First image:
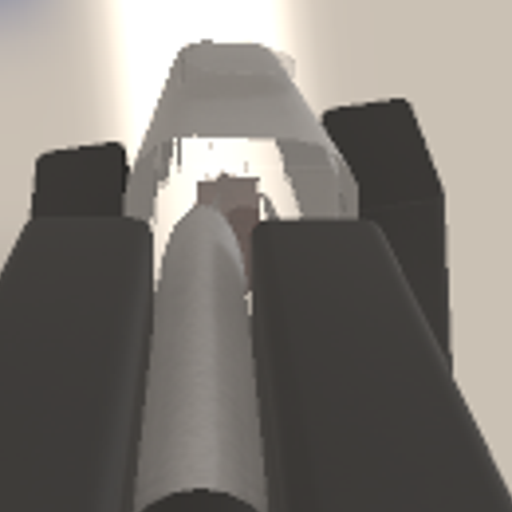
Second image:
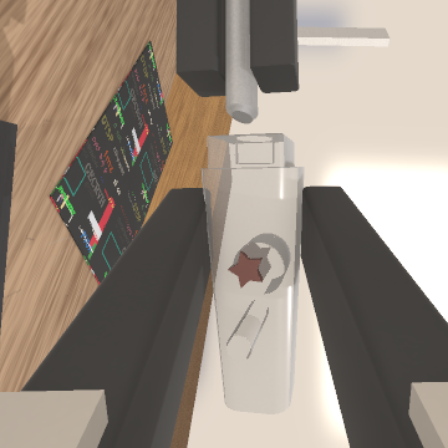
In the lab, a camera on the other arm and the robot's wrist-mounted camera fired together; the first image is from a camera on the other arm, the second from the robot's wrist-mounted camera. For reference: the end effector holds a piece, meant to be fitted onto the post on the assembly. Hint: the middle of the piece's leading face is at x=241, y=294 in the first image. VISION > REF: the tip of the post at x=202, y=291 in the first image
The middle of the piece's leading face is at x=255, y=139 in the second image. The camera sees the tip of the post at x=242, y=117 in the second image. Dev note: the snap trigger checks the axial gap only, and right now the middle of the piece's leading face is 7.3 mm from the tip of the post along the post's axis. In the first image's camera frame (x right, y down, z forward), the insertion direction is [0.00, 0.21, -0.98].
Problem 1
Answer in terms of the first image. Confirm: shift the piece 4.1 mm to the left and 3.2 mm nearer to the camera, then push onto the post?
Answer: No. Tilt the piece's back end 6° further from the camera, pivoting on its leading end. Roll it 2° clockwise, as seen from its back end. Then make that move, and slide it straight on.
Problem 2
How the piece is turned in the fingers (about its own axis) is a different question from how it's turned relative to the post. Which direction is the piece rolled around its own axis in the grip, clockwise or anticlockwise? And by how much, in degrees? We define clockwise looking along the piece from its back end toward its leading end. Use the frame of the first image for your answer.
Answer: anticlockwise, 11°
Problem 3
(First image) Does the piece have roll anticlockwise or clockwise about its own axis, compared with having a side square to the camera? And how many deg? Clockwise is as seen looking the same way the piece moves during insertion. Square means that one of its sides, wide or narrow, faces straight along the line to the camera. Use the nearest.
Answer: anticlockwise, 7°
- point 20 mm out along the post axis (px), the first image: x=202, y=233
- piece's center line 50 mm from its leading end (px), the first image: x=228, y=144
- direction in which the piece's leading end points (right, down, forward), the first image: [0.00, 0.32, -0.95]
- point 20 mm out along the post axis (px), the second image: x=243, y=184
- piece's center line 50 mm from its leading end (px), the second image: x=259, y=313
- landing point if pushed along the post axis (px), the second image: x=255, y=114
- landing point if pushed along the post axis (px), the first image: x=243, y=318
